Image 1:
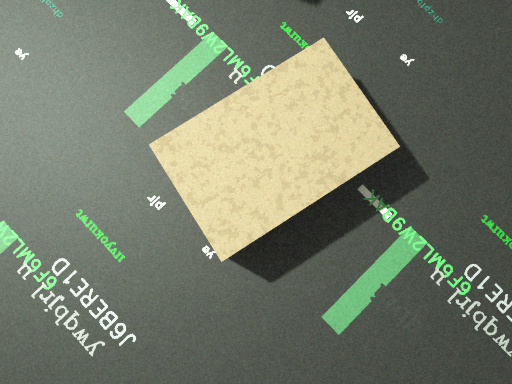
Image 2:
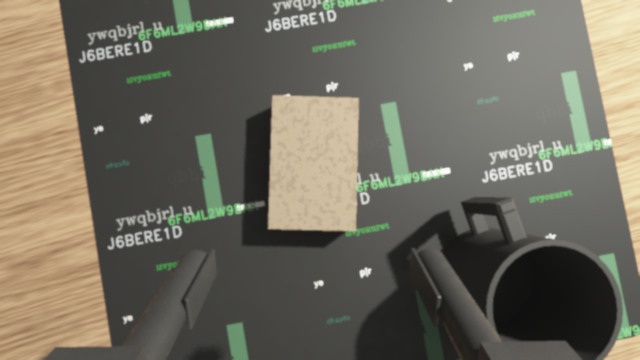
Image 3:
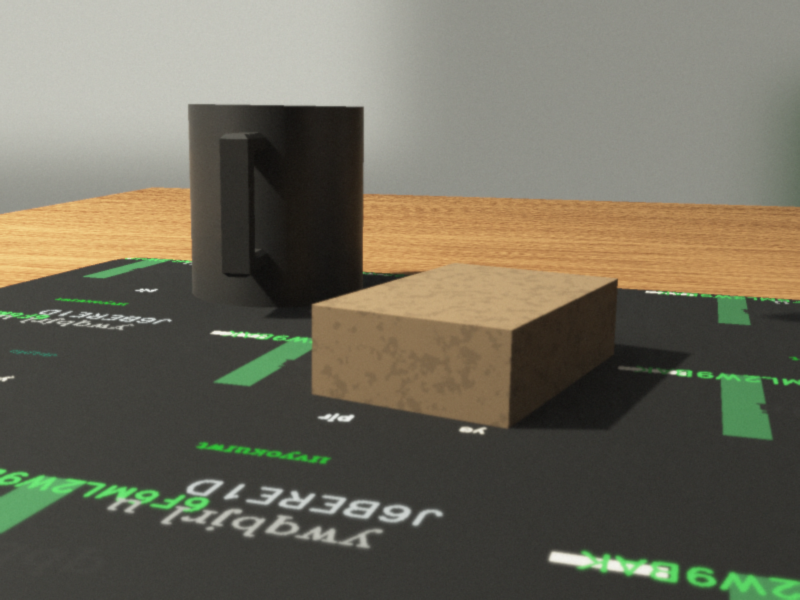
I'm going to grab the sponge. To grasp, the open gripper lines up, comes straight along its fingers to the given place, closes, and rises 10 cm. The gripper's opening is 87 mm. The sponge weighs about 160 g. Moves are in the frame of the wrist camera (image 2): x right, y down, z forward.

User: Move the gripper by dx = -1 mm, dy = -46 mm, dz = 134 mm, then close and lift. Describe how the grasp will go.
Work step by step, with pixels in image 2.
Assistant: Open fingertips: (260, 168) and (368, 168)
Their height above the table: 15 mm
Way in: clear.
The fingers overlap it by 17 mm from their tips.
Width at the pads: 67 mm
Once gripped, the pads press on it head-on.
Weight: about 160 g
Center of mass: (313, 164)
The pads can hold that.
Answer: It's held firmly, and lifts cleanly.
